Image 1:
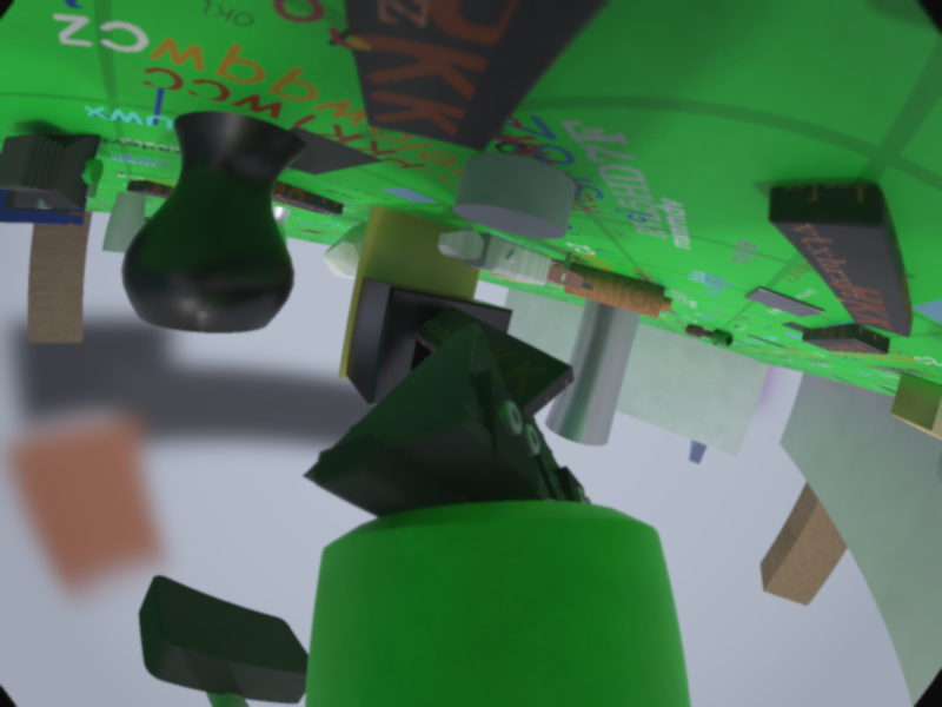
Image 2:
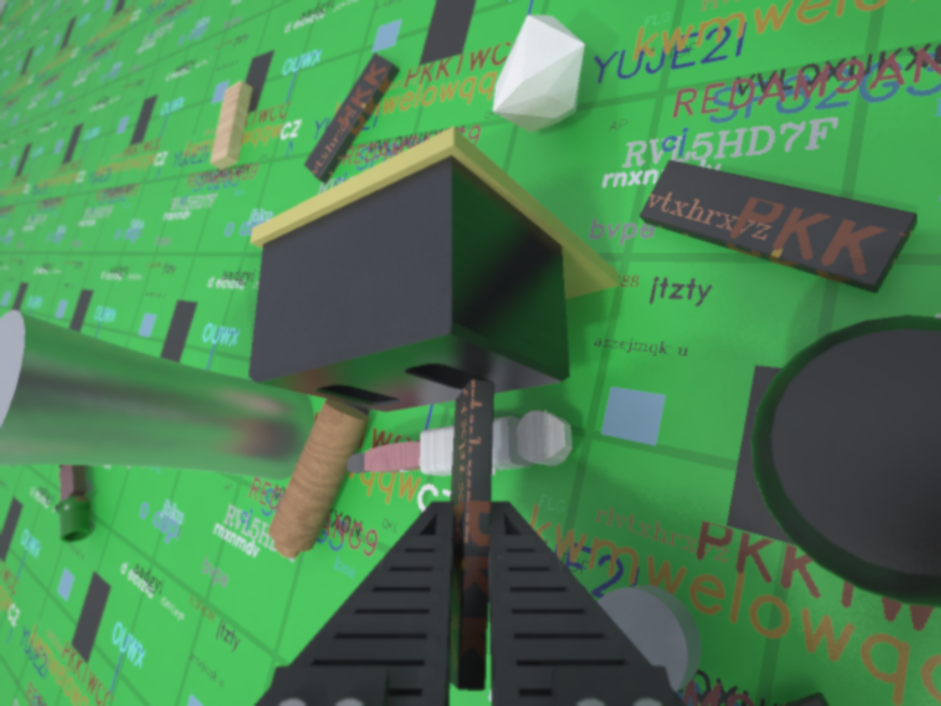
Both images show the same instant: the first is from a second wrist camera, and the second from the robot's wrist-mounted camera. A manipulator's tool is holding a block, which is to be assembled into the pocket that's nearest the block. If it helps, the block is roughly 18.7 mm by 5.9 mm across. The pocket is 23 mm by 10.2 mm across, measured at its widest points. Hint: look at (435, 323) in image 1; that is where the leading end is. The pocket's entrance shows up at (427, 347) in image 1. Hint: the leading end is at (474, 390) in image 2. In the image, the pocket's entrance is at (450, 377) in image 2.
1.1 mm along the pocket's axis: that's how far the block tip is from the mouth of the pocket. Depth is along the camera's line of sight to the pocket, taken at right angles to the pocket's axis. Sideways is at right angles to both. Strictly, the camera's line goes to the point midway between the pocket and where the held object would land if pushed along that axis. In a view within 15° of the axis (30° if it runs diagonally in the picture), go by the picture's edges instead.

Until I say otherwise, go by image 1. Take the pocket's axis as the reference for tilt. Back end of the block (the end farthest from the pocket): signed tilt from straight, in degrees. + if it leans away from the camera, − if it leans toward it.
2°
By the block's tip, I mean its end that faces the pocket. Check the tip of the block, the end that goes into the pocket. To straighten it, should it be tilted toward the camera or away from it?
Away from it
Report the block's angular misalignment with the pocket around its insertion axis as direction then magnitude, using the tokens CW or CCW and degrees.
CW 49
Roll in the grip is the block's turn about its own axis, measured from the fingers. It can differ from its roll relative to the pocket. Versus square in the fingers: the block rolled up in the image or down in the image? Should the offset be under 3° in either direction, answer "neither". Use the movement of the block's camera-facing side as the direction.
Up
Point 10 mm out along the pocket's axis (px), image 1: (439, 354)
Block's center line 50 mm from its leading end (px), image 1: (517, 373)
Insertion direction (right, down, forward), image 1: [-0.54, -0.28, 0.79]
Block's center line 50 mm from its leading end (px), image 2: (464, 611)
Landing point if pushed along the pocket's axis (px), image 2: (474, 386)
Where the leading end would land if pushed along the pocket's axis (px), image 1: (434, 322)
